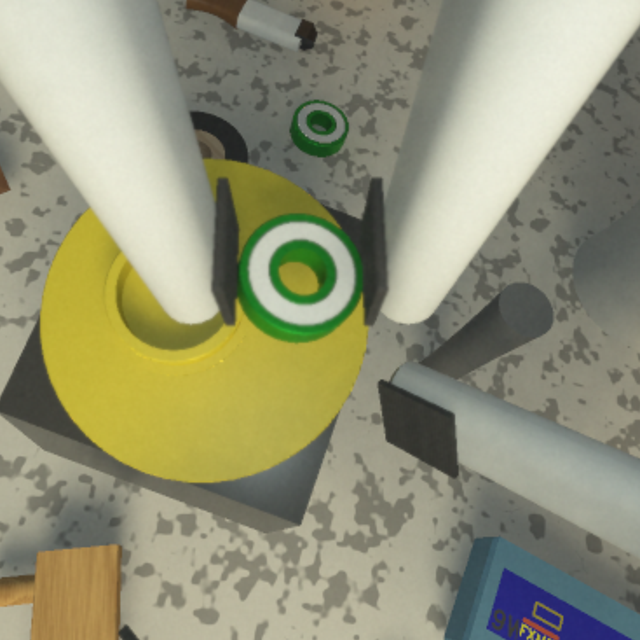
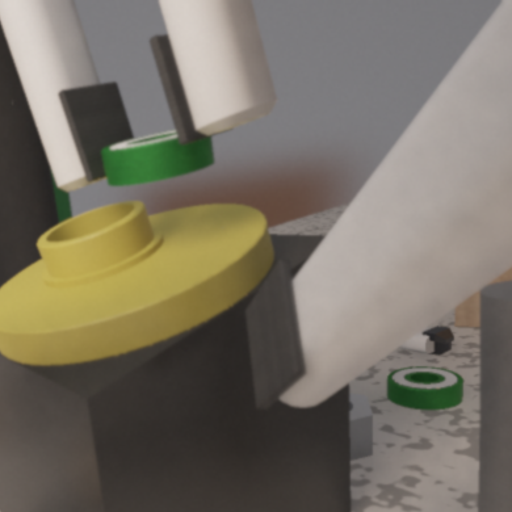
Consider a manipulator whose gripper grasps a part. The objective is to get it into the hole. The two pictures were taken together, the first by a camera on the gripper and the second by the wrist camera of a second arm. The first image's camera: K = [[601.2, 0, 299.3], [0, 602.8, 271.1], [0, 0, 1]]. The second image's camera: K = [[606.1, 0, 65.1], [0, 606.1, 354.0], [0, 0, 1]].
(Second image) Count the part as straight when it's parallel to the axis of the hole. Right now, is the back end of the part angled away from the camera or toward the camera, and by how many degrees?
Away from the camera, 2 degrees
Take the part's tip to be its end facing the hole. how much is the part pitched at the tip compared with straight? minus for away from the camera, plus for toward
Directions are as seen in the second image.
+2°
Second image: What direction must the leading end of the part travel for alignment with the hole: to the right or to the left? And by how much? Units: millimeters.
left, 19.1 mm
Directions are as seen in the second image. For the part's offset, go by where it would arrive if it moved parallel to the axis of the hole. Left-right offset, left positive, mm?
-19.1 mm
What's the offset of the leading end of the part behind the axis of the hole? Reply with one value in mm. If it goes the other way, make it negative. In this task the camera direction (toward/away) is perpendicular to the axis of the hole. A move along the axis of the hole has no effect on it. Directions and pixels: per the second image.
-14.0
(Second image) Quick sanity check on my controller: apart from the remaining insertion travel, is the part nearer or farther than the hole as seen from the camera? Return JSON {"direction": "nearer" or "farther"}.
{"direction": "nearer"}
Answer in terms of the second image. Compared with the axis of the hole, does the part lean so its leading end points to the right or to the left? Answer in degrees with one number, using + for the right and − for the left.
-8
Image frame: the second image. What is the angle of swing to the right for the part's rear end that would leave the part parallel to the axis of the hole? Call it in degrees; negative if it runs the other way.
-8
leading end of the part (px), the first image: (295, 283)
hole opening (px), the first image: (175, 291)
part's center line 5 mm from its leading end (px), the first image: (300, 275)
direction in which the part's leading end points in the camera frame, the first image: [-0.19, 0.32, 0.93]
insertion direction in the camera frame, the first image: [-0.11, 0.21, 0.97]
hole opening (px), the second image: (89, 222)
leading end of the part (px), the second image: (160, 173)
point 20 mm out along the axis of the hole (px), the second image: (61, 143)
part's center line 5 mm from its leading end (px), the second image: (156, 149)
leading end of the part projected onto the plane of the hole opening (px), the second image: (170, 207)
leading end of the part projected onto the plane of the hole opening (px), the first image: (291, 291)
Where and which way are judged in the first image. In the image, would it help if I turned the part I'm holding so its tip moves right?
Yes
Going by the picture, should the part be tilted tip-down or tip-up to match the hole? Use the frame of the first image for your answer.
tip-up
